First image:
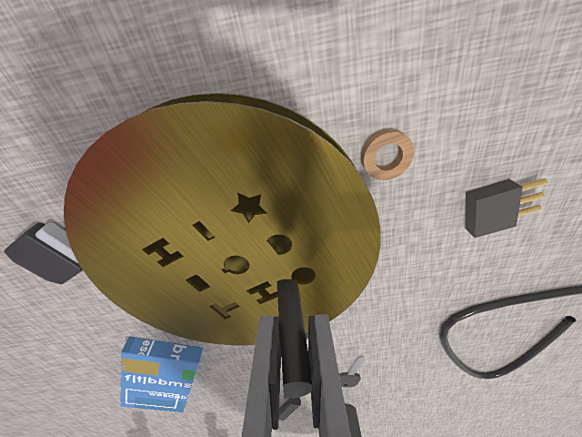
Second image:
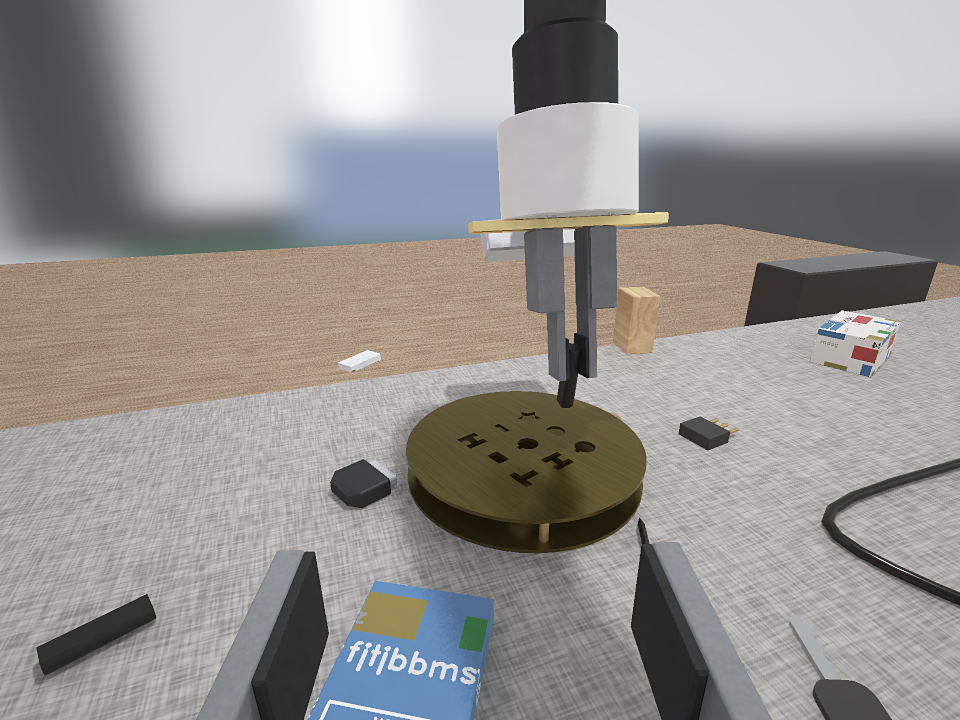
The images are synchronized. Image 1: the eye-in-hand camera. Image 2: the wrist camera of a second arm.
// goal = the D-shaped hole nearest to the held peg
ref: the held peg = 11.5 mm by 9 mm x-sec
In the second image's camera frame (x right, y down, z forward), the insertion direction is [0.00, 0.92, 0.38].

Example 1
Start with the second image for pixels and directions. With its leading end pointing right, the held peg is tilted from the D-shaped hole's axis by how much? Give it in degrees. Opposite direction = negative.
-4

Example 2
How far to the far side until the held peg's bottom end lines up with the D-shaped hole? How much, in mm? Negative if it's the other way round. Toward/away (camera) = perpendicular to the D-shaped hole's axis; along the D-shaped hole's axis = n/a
3.9

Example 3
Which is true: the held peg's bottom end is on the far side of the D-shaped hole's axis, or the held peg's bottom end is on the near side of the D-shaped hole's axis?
near side

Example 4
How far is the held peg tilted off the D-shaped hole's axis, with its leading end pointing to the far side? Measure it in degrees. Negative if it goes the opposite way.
1

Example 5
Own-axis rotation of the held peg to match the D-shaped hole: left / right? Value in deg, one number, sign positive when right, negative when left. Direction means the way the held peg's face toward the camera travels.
29
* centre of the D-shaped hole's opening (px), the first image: (278, 245)
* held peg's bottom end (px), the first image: (285, 288)
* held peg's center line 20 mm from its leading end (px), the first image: (289, 333)
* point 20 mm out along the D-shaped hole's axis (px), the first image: (278, 276)
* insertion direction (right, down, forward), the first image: [-0.04, -0.56, 0.83]
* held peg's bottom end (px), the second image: (563, 403)
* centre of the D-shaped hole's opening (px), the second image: (555, 430)
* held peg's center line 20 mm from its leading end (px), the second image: (568, 374)
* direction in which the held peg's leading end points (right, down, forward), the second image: [-0.07, 0.91, 0.41]
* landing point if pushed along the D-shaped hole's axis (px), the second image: (561, 434)
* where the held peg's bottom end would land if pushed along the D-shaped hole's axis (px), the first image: (284, 252)

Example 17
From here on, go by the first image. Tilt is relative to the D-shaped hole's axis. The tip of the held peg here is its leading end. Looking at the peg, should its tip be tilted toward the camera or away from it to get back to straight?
away

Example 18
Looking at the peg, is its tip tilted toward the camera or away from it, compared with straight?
toward
